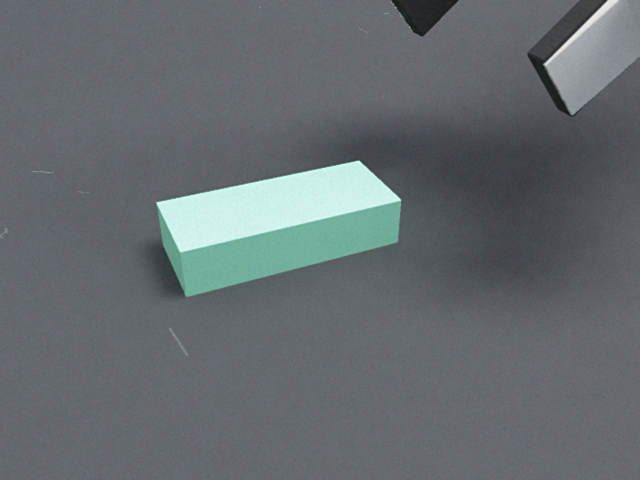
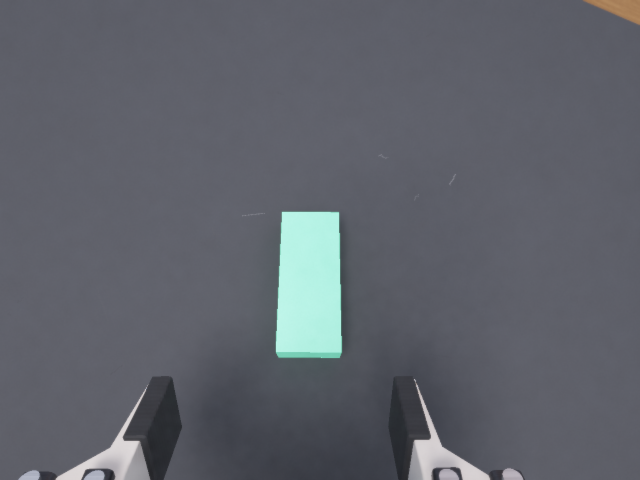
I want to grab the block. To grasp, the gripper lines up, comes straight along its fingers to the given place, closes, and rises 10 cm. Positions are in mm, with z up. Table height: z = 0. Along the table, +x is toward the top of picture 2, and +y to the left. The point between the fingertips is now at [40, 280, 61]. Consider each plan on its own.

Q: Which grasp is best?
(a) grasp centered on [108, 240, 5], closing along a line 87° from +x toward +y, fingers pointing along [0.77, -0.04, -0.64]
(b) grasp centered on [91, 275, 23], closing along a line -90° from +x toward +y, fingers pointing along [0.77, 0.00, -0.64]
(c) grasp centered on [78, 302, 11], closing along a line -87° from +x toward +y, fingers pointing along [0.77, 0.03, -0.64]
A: (b)

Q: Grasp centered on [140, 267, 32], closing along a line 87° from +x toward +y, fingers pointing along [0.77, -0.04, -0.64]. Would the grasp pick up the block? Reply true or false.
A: false

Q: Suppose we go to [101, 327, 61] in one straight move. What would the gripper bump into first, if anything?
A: Nothing

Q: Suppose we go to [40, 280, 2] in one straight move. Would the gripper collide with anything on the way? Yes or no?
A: Yes

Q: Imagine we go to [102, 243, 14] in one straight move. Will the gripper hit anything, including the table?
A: Yes

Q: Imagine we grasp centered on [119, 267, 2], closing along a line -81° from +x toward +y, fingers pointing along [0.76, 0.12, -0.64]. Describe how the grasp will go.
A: A finger hits the table on the way in.

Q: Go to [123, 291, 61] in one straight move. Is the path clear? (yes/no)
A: yes

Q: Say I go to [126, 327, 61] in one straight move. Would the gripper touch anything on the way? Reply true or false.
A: false
